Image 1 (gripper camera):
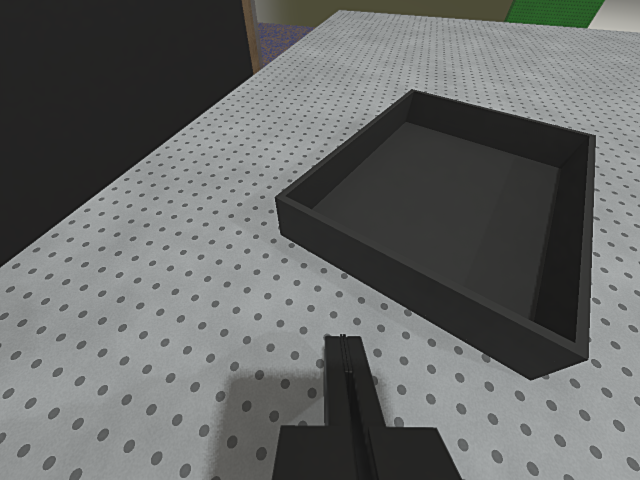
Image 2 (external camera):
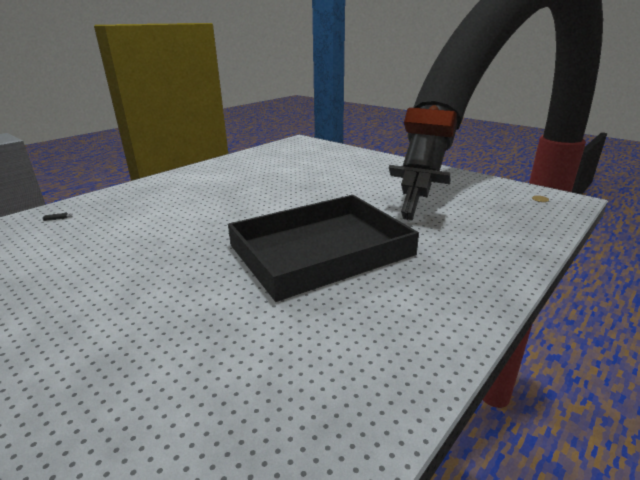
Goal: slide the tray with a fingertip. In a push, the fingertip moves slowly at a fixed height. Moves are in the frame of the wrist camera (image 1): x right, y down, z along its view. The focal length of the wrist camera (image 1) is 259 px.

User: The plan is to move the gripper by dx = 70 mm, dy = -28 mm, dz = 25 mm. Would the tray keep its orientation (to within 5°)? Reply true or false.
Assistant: false

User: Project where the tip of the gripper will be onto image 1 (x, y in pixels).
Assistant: (478, 280)

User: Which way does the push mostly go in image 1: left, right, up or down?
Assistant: right

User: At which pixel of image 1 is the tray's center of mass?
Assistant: (445, 189)

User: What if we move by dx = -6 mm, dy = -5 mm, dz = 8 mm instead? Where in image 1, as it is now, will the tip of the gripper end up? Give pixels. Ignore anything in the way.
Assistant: (327, 339)
